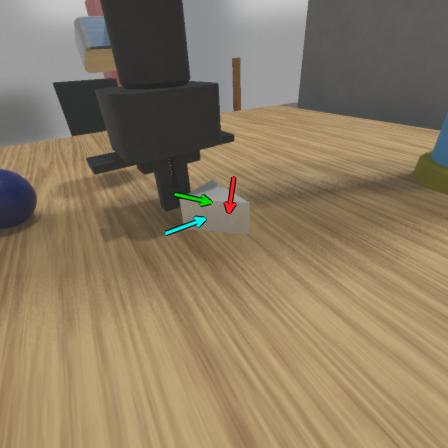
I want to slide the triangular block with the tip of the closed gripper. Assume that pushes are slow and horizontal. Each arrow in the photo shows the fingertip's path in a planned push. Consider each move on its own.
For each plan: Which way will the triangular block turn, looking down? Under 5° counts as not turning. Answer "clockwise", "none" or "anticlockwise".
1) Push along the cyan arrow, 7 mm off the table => clockwise
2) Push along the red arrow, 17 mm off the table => clockwise
